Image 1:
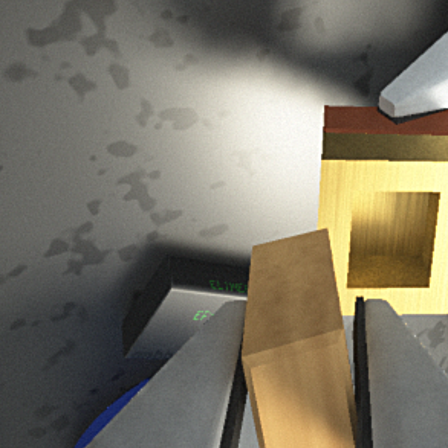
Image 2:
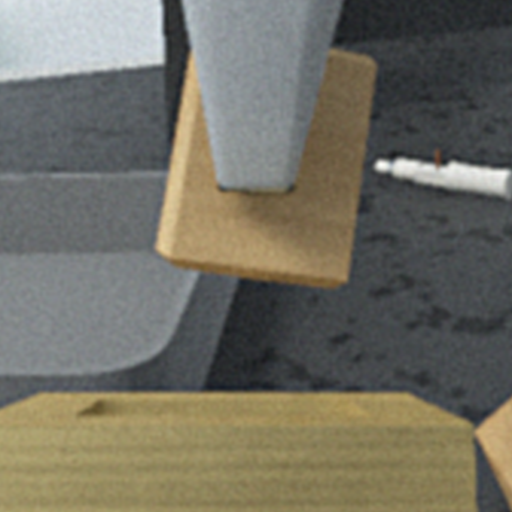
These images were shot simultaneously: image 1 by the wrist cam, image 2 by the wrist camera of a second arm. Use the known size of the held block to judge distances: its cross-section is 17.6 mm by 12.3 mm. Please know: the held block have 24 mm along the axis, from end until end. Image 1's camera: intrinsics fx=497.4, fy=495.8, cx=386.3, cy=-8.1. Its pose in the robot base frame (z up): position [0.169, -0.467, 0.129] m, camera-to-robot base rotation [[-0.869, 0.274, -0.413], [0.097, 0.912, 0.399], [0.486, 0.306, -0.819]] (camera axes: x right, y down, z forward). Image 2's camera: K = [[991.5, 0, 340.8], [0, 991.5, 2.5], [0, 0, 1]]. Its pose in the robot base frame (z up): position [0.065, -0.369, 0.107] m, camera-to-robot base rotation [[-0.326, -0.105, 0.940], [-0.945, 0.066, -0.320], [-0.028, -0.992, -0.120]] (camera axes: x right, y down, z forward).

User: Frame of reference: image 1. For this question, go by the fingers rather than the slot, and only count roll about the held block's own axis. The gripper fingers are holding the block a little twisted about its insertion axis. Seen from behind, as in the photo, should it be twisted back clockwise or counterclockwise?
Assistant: Clockwise

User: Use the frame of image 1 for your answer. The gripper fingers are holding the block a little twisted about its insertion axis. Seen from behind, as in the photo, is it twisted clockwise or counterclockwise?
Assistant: Counterclockwise
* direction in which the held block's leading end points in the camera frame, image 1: [-0.20, -0.11, 0.97]

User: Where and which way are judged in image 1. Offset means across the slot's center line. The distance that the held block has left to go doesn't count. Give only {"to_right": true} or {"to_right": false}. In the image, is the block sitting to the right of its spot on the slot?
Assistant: {"to_right": false}

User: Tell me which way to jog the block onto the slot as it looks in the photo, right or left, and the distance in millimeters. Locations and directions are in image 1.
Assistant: Right, 17 millimeters
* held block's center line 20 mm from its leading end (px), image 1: (303, 385)
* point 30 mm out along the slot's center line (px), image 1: (416, 398)

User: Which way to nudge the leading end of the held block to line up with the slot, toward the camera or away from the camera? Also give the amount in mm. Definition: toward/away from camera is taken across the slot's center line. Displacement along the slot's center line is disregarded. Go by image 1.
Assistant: away, 3 mm

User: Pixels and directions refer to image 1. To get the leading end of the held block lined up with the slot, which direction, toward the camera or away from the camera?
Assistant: away
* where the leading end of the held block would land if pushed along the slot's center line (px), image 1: (303, 234)
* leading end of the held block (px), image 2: (246, 273)
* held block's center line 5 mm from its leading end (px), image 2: (254, 224)
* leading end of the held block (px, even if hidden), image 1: (298, 280)
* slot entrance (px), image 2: (225, 406)

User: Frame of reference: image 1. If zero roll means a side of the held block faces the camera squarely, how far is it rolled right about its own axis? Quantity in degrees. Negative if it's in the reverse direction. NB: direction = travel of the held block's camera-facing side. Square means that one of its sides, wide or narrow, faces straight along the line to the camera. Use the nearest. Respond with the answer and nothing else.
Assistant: -7
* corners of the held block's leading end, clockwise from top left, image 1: (259, 246), (322, 230), (336, 313), (275, 330)

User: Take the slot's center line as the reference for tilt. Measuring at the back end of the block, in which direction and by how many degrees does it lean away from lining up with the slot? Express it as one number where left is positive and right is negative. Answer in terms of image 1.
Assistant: -6°
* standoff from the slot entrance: 11 mm

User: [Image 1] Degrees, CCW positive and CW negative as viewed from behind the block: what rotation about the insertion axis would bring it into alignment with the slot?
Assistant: -11°

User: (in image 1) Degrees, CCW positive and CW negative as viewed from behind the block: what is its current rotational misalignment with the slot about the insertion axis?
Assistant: 11°
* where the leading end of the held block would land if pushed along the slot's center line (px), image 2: (242, 390)
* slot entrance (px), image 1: (392, 241)
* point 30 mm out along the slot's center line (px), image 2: (239, 52)

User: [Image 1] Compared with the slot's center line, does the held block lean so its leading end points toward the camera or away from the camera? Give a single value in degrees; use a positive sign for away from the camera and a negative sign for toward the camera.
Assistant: 7

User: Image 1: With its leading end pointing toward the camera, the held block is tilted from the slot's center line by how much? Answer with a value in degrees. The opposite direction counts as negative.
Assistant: -7

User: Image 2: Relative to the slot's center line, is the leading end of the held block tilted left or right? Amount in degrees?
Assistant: left, 7°

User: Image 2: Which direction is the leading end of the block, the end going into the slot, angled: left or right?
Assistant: left
